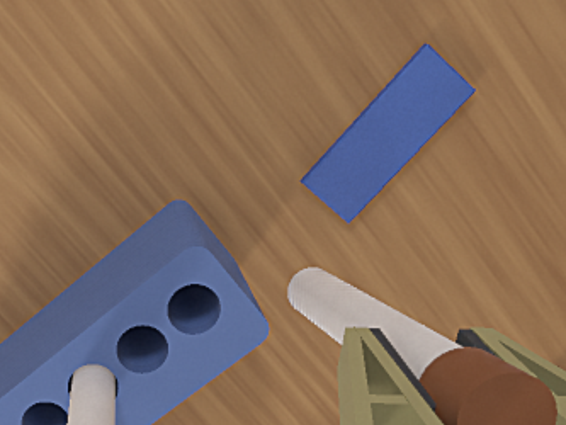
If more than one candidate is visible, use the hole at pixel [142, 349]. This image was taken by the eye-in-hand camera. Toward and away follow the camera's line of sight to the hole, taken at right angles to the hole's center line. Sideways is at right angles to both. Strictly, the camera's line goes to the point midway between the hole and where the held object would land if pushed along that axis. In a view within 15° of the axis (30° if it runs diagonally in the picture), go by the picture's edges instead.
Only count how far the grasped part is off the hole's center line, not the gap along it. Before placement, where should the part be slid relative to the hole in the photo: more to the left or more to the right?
It should be slid more to the left.
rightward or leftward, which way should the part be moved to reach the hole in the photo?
leftward
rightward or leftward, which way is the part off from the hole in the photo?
rightward
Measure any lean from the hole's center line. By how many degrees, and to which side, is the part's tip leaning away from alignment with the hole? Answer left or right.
5 degrees, left
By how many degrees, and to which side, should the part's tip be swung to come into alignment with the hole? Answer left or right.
5 degrees, right
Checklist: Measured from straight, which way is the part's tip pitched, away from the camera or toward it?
The tip is pitched 5° away from the camera.
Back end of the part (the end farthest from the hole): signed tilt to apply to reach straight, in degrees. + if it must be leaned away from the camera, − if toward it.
5°
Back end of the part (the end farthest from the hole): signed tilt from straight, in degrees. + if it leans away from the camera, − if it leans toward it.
-5°
